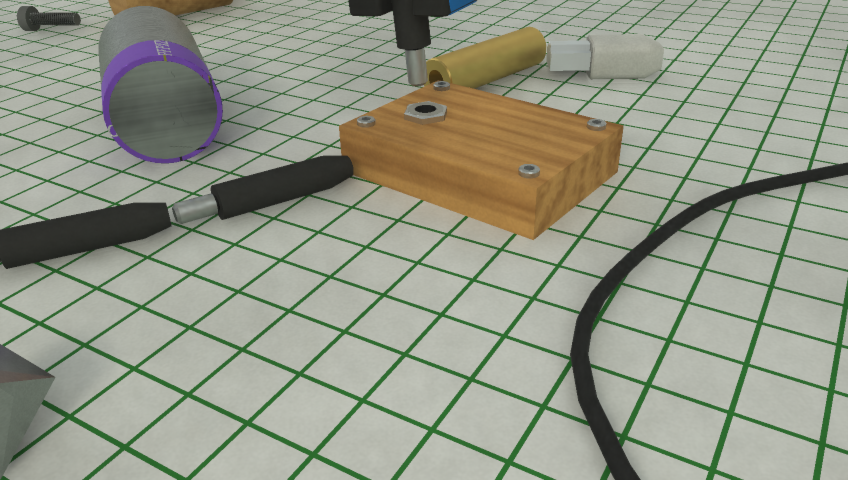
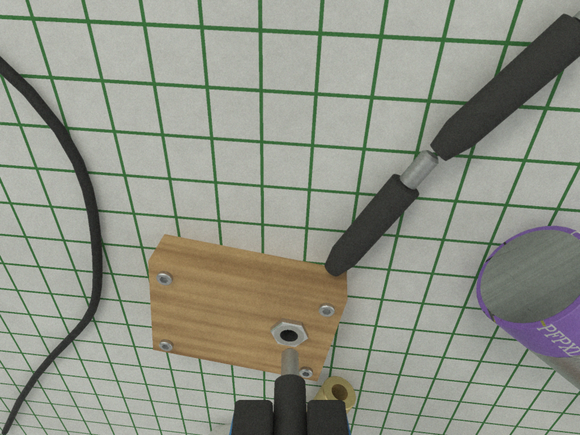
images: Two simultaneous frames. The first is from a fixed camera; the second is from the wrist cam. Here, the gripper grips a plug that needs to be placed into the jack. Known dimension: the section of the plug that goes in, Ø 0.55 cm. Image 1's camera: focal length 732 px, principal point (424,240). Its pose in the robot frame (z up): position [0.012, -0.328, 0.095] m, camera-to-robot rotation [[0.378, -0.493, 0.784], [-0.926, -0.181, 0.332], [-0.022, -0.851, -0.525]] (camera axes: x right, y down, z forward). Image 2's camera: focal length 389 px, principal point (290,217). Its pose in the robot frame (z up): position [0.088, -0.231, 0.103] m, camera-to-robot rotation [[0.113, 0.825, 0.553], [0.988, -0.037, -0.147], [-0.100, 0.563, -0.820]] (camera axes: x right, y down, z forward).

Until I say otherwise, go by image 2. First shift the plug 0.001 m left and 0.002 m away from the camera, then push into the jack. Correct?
Not yet. Swing the plug's rear end 6° left, pivoting on its tip. Then make that move, and push it straight in.
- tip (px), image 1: (418,84)
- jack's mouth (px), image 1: (425,108)
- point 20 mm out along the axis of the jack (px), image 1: (424,39)
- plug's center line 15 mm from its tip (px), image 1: (412,30)
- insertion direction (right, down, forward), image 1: [0.02, 0.85, 0.52]
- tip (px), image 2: (289,351)
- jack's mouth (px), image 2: (288,335)
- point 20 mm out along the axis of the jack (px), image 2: (282,389)
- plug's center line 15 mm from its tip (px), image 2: (289,395)
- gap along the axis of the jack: 0.008 m
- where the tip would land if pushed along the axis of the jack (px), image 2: (292,332)
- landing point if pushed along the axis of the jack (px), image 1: (419,110)
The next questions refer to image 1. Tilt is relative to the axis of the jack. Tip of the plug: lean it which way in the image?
Left
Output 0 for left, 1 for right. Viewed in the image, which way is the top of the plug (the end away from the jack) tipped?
0
